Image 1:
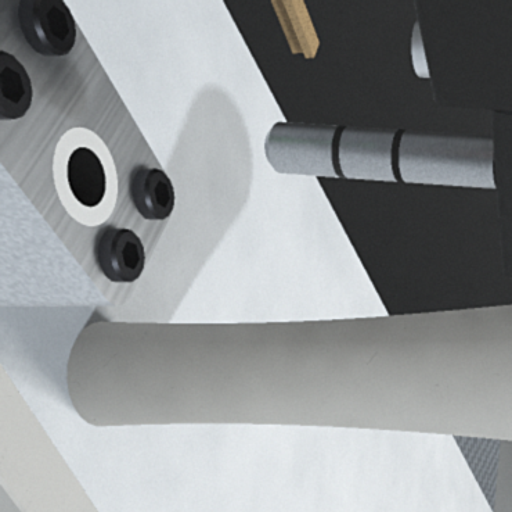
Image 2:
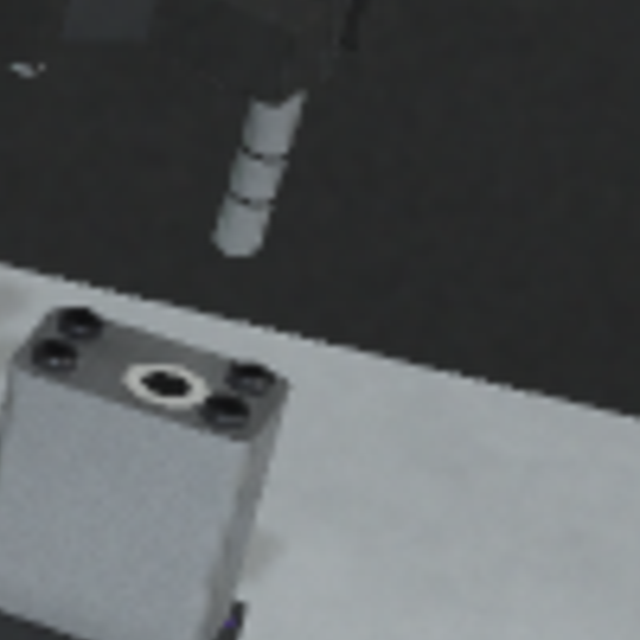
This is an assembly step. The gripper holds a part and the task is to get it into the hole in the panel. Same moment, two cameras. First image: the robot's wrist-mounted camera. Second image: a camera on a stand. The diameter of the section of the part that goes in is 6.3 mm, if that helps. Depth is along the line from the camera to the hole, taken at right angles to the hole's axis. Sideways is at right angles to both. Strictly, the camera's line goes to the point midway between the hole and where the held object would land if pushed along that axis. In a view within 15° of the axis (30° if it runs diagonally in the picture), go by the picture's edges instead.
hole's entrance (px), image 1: [86, 177]
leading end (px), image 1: [273, 147]
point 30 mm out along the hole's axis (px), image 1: [330, 170]
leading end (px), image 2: [235, 247]
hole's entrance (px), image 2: [166, 384]
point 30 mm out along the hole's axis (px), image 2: [211, 199]
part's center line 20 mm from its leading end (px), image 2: [270, 128]
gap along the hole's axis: 19.6 mm
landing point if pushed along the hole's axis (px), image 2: [205, 366]
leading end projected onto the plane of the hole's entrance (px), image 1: [126, 151]

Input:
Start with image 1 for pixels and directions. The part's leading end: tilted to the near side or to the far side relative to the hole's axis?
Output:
far side

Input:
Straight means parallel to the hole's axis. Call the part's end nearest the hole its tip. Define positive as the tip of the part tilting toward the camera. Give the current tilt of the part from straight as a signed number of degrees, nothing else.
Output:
-2

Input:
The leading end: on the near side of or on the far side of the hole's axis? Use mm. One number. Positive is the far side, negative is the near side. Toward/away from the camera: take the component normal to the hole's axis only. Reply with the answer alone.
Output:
8.5

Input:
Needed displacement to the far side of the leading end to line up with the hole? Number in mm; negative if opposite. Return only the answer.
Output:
-8.5

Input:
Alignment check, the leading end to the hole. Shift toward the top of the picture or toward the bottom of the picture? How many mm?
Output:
down, 3.0 mm

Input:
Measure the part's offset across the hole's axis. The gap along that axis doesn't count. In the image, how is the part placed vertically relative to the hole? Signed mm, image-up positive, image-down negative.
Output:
+3.0 mm

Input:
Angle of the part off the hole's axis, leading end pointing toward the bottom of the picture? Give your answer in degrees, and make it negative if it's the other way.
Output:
-5

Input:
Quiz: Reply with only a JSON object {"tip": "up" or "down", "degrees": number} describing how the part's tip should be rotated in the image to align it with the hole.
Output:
{"tip": "down", "degrees": 5}
